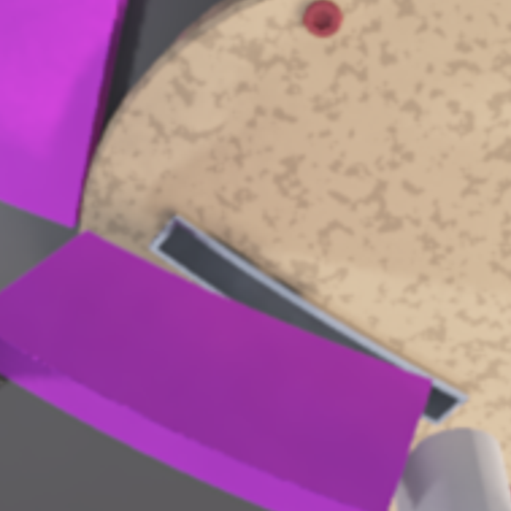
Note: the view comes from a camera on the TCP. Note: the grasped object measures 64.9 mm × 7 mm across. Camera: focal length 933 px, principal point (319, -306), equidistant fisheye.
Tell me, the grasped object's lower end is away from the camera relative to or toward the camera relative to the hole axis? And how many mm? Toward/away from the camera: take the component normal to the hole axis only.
8.8 mm toward
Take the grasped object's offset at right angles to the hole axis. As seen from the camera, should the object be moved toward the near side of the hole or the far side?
far
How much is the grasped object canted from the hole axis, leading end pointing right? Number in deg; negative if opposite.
9
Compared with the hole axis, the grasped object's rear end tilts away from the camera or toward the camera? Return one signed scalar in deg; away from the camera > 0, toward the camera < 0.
-2
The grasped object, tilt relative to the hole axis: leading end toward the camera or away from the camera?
away
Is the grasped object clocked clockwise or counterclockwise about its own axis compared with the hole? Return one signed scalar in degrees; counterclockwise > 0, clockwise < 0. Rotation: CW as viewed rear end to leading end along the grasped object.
19
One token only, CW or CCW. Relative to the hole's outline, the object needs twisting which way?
CW
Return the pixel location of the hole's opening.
(310, 332)
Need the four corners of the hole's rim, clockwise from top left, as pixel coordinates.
(177, 223), (461, 400), (436, 421), (156, 248)
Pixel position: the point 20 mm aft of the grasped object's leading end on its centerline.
(203, 381)
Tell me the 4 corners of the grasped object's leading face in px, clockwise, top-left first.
(87, 228), (433, 378), (419, 407), (78, 258)
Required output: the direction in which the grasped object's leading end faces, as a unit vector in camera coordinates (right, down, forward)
[0.27, 0.13, 0.96]
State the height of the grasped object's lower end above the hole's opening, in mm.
14.2
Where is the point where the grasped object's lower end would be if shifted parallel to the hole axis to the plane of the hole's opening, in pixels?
(261, 281)
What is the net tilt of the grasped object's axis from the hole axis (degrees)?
10
